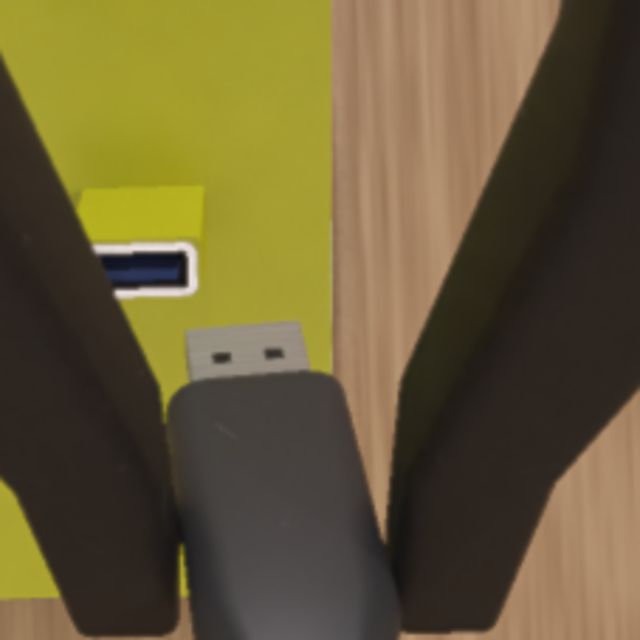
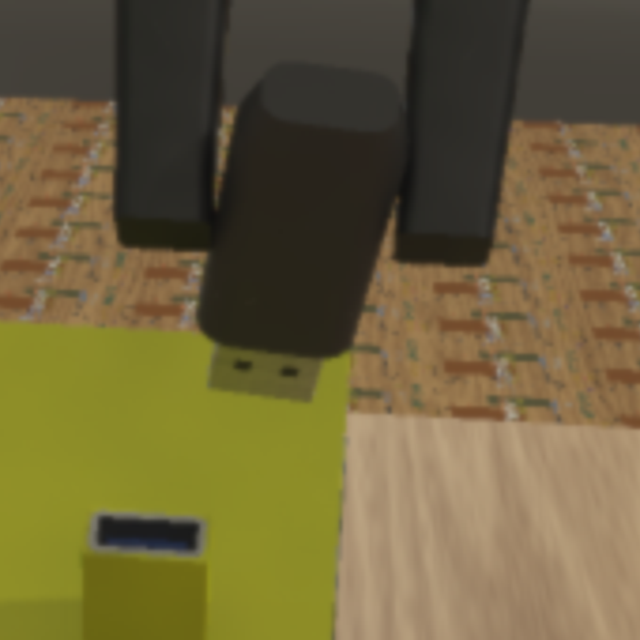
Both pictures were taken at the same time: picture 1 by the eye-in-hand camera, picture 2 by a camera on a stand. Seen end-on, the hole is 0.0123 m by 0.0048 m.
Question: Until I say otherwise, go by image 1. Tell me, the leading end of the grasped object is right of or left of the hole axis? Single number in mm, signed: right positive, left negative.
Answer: 12
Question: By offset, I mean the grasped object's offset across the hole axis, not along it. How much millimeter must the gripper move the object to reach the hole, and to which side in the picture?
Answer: 12 mm to the left
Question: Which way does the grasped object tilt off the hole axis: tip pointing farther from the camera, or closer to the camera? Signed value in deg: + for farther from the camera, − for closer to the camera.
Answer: -9.4
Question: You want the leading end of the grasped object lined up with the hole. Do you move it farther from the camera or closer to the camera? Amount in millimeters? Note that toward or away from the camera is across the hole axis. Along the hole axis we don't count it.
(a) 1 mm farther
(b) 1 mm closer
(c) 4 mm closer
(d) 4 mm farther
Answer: d
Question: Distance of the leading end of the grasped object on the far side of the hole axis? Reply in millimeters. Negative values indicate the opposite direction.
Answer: -4
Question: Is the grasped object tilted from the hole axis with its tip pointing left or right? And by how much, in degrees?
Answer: 7.8 degrees left
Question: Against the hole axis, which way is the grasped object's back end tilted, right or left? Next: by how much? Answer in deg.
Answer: 7.8 degrees right
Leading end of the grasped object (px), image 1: (242, 341)
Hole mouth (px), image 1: (136, 270)
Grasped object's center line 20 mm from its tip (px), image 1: (264, 461)
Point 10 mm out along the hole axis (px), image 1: (130, 305)
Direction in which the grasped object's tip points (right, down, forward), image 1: [-0.06, -0.64, 0.76]
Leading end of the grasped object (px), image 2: (260, 380)
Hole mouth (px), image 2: (147, 534)
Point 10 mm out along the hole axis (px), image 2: (147, 477)
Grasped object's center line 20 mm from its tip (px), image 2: (286, 276)
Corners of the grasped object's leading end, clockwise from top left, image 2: (210, 357), (314, 371), (311, 404), (207, 390)
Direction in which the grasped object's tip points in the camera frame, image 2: [-0.05, 0.44, 0.90]
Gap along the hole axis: 25 mm
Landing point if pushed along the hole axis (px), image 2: (253, 527)
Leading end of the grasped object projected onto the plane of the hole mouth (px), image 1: (244, 250)
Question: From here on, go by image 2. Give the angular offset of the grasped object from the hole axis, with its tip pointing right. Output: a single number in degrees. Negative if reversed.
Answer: -5.9
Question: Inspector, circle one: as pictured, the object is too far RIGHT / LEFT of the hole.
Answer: Right
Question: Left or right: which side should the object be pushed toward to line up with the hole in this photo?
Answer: left
